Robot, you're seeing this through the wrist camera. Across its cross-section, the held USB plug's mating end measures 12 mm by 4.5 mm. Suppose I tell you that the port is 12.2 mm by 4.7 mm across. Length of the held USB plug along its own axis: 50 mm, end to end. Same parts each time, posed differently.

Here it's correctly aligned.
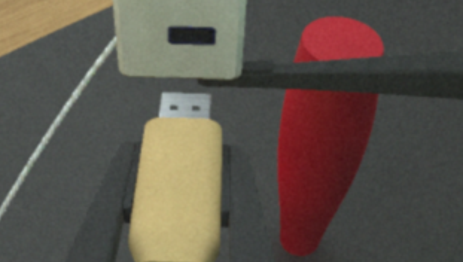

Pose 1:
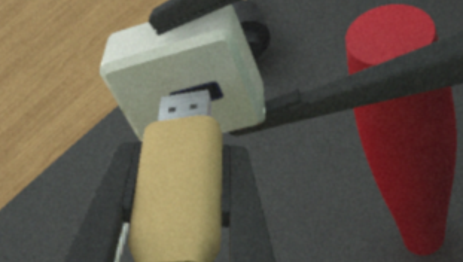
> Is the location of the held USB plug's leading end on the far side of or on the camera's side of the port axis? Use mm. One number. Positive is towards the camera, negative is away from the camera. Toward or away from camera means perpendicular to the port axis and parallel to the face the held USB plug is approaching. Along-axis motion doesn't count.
6

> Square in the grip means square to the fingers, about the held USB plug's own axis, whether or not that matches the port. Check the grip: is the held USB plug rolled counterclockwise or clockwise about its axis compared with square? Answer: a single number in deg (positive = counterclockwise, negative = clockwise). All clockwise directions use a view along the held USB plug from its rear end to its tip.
13.4

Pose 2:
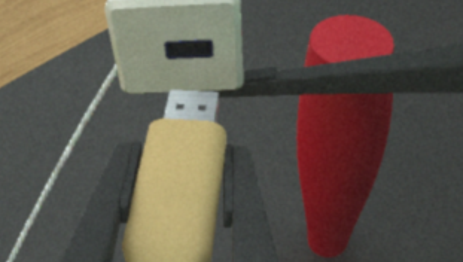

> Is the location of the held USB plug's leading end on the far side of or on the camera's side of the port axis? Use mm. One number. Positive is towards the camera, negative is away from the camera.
4

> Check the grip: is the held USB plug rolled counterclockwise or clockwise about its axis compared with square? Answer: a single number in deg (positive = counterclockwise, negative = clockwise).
3.8
